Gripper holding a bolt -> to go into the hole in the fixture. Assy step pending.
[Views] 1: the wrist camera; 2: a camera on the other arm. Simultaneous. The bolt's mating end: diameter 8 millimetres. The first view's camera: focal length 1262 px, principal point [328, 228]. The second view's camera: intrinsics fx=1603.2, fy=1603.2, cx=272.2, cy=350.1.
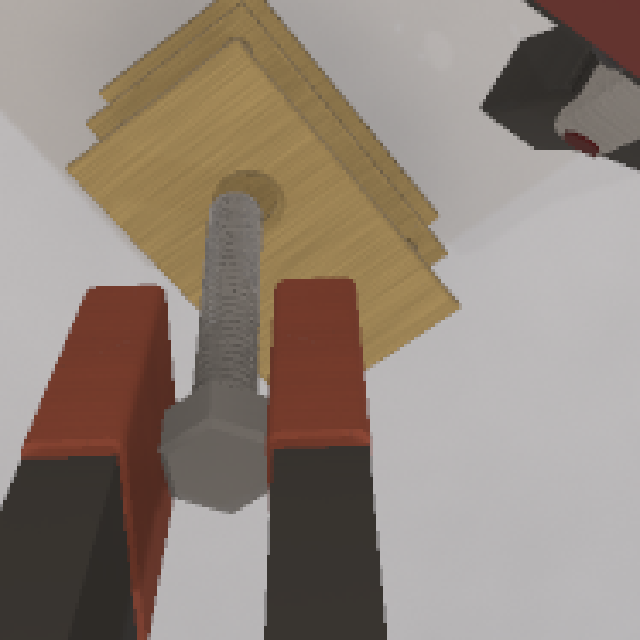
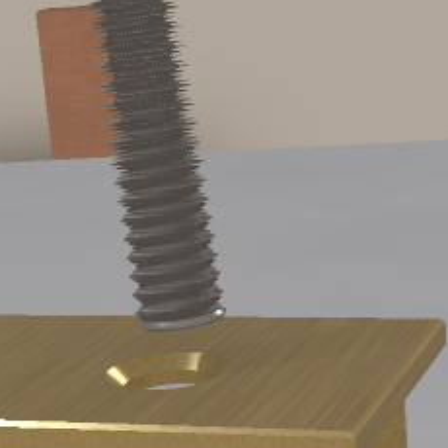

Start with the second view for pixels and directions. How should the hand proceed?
Tilt the bolt's rear end 3° to the right and 4° toward the viewer, pivoting on its tip. Move the bolt 2 mm to the left and 1 mm toward the viewer. Then slide it straight in.
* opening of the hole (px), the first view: [248, 203]
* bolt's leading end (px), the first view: [235, 213]
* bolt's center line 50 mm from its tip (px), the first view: [222, 433]
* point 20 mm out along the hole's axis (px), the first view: [243, 263]
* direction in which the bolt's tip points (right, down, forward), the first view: [-0.03, -0.51, 0.86]
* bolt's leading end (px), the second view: [182, 322]
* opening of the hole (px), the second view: [168, 370]
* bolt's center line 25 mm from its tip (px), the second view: [137, 33]
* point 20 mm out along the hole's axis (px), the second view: [145, 143]
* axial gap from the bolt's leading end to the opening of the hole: 4 mm
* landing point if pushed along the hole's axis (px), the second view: [186, 366]
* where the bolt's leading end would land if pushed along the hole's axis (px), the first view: [236, 202]

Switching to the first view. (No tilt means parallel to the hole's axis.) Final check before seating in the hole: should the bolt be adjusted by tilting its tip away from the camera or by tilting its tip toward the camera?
It should be adjusted by tilting its tip 5° away from the camera.
